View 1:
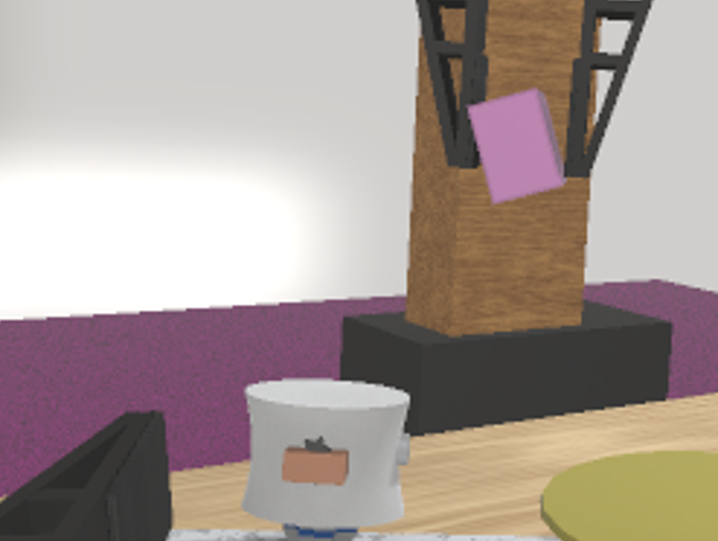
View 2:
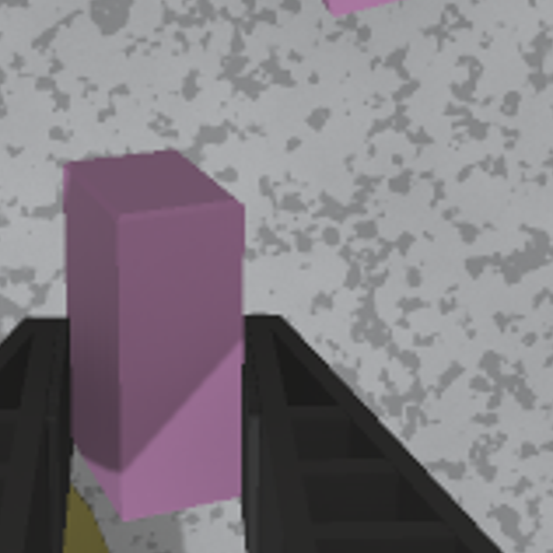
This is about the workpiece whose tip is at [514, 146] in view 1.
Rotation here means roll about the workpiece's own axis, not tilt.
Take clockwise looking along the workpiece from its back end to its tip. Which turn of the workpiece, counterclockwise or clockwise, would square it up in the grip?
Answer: Counterclockwise
